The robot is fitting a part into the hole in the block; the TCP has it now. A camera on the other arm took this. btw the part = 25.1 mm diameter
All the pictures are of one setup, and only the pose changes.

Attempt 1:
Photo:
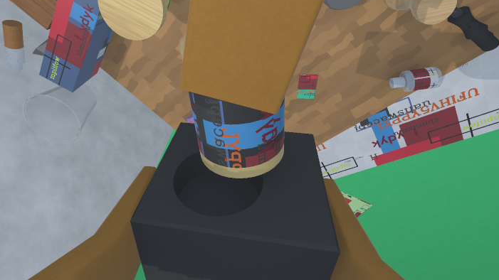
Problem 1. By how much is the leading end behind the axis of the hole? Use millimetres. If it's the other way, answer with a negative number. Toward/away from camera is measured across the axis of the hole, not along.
+6.9

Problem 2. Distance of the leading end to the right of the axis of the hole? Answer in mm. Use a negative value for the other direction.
+7.0
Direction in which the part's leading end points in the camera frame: [0.11, 0.87, 0.48]

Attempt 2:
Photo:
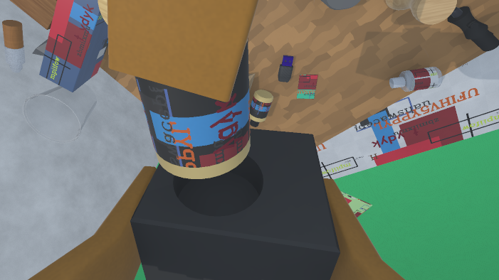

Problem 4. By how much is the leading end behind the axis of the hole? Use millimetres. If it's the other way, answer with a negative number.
+0.4

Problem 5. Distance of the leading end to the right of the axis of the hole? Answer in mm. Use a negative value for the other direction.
-3.7
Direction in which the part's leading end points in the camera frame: [0.07, 0.86, 0.51]

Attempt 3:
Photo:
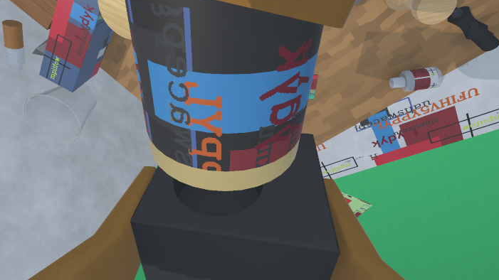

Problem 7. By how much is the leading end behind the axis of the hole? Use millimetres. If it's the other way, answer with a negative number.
-18.3

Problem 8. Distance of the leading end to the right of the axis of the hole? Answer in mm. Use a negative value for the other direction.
+1.2
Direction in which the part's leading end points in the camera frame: [-0.01, 0.86, 0.51]

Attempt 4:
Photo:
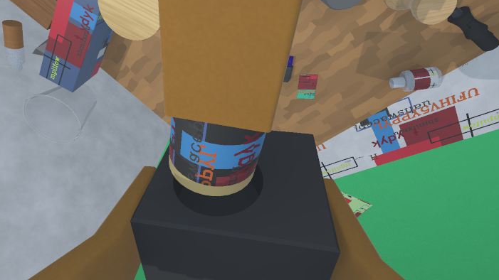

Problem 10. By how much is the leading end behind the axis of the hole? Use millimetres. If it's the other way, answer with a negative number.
+3.0

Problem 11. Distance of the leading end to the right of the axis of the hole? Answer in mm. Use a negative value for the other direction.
-1.9
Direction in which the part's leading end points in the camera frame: [-0.15, 0.84, 0.51]

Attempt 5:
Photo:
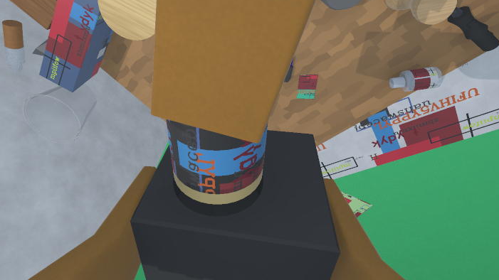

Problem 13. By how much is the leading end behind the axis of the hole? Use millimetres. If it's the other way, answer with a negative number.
0.0

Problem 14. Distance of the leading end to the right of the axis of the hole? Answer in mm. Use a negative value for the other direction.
0.0
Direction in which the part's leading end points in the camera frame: [0.00, 0.86, 0.50]

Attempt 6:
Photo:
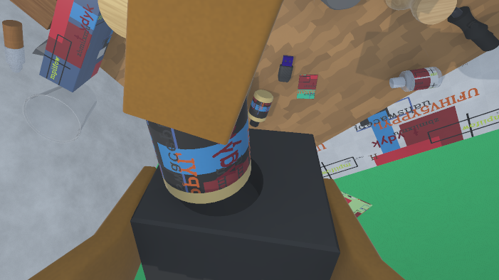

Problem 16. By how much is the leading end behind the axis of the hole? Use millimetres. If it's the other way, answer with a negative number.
+0.6

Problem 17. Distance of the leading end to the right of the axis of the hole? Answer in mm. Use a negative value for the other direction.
-2.9
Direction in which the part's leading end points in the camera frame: [0.10, 0.87, 0.48]

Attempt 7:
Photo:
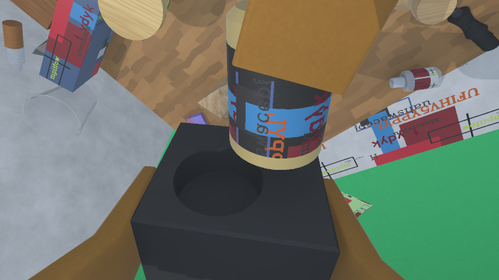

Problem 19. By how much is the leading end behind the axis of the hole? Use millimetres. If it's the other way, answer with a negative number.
+5.2

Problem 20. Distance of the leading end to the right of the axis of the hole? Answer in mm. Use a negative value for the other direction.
+15.3
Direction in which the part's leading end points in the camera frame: [0.04, 0.87, 0.50]

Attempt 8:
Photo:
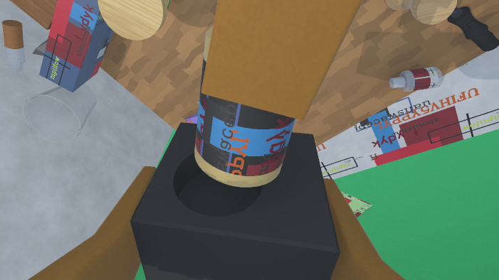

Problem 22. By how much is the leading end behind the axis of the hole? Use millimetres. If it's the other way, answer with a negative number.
+2.6

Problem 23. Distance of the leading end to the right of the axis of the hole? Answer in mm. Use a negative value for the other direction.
+5.4
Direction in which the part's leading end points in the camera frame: [-0.12, 0.89, 0.44]
